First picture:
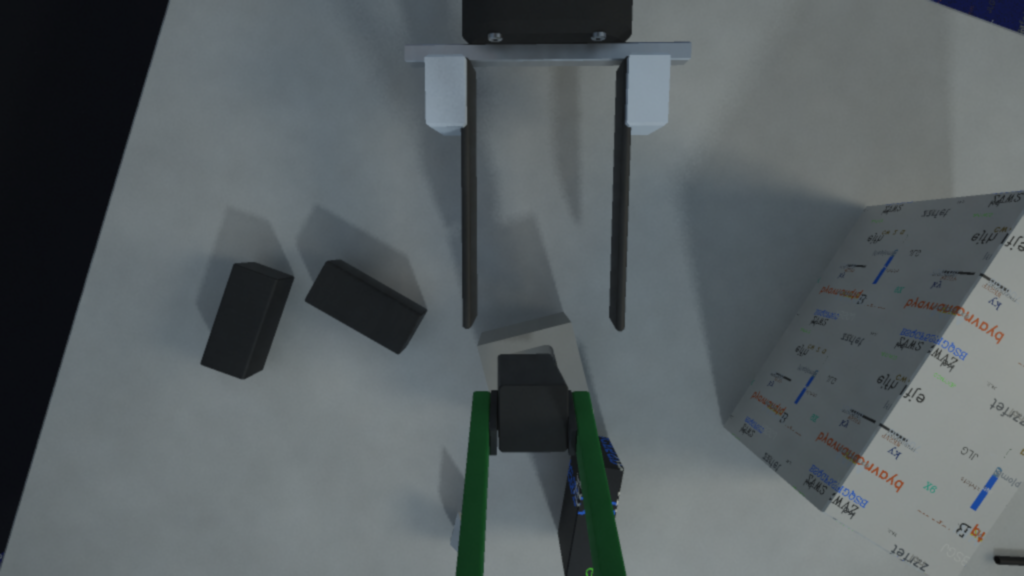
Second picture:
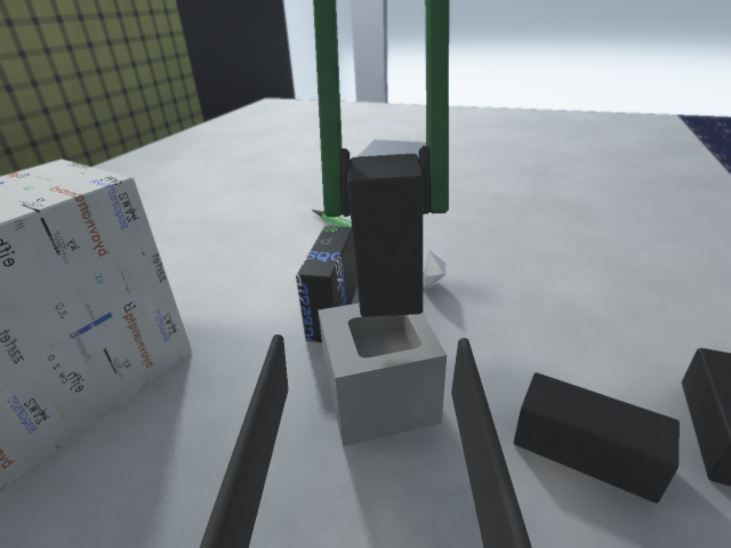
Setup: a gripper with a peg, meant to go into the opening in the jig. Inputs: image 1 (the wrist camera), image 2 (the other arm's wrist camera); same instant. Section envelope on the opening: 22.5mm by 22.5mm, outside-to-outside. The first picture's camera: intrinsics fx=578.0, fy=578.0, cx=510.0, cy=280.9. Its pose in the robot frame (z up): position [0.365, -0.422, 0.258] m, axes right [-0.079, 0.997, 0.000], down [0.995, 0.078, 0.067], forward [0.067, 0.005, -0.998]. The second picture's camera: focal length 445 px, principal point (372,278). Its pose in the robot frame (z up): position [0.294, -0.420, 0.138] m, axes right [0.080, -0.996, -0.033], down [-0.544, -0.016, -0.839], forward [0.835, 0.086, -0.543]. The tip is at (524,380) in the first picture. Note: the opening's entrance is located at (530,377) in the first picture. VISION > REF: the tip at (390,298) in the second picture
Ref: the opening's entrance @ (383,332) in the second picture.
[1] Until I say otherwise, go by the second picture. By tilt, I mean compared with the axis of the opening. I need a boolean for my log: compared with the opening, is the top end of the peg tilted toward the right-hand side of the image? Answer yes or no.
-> no
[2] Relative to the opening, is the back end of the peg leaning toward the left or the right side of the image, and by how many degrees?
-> Toward the left side, 2 degrees
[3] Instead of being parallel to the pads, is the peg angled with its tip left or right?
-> Right
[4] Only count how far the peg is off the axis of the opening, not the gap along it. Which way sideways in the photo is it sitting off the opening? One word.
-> right
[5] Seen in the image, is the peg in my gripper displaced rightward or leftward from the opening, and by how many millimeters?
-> Rightward, 3 mm
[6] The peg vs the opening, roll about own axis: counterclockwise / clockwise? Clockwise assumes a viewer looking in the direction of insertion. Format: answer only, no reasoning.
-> Clockwise
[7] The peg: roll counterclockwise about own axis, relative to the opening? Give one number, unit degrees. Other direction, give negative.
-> -14
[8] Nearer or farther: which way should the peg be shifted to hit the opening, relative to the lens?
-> Farther
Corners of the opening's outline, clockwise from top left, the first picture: (495,357), (551,343), (565,398), (510,412)
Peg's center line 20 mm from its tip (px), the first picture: (528,395)
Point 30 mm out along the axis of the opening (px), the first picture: (533,398)
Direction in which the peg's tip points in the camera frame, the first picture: [-0.03, -0.07, 1.00]
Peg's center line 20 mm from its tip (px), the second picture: (388,245)
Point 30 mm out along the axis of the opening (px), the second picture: (381,260)
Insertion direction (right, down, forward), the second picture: [0.03, 0.84, 0.54]
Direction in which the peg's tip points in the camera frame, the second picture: [0.06, 0.84, 0.54]
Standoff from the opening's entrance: 17 mm
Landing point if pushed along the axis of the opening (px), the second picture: (391,337)
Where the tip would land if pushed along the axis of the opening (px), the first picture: (523,370)
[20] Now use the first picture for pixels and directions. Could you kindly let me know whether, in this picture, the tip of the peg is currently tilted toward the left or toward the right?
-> The tip is tilted toward the left.
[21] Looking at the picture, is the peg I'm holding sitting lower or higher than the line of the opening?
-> higher
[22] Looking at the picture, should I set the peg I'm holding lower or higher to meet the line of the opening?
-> lower
